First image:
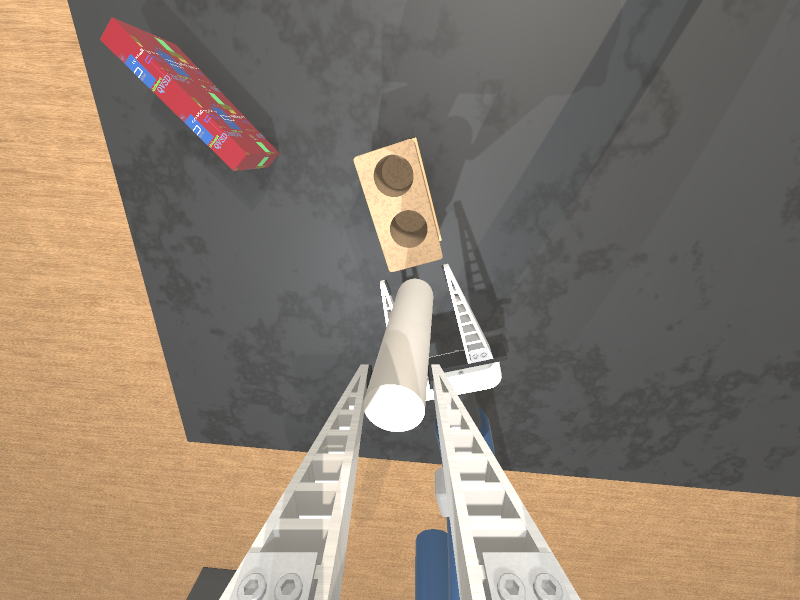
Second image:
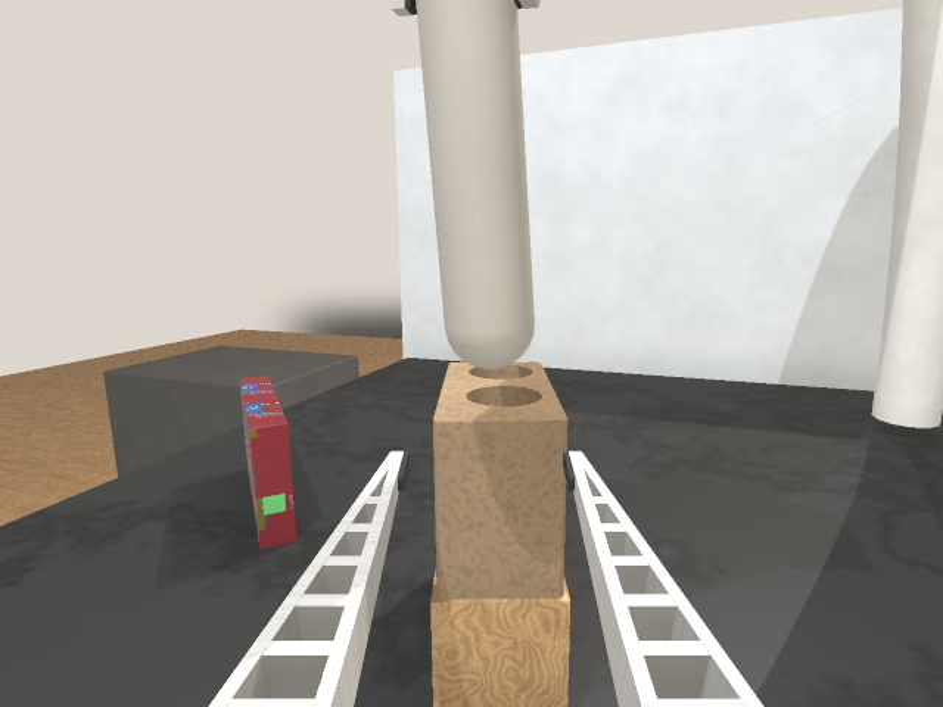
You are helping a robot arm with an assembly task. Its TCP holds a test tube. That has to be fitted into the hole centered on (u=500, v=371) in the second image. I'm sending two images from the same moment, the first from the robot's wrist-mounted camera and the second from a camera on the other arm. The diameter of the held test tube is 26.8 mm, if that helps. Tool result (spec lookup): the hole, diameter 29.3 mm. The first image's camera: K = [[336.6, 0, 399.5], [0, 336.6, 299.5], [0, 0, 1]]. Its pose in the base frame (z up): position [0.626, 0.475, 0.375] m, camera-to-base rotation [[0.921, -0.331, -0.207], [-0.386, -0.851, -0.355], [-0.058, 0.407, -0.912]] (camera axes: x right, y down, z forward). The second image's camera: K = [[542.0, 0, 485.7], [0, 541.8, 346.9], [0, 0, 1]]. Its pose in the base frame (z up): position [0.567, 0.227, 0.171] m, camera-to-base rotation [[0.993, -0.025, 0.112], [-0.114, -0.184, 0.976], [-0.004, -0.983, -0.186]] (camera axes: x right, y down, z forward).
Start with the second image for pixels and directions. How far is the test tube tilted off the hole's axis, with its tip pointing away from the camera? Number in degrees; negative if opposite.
+1
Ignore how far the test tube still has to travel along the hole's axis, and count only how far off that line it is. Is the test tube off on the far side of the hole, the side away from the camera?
No
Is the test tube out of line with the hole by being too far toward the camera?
Yes
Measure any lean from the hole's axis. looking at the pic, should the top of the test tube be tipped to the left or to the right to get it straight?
right
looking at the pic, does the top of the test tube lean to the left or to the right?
left
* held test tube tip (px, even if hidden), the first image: (416, 289)
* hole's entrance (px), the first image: (393, 176)
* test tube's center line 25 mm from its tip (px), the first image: (413, 303)
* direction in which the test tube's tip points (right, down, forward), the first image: [0.12, -0.43, 0.89]
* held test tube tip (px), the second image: (492, 367)
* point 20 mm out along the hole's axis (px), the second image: (500, 328)
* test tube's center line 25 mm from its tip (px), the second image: (486, 284)
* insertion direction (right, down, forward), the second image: [0.00, 0.98, 0.19]
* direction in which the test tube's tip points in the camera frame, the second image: [0.07, 0.98, 0.20]
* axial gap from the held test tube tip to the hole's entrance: 20.8 mm
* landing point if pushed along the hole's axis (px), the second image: (492, 432)
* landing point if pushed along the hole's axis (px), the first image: (416, 280)
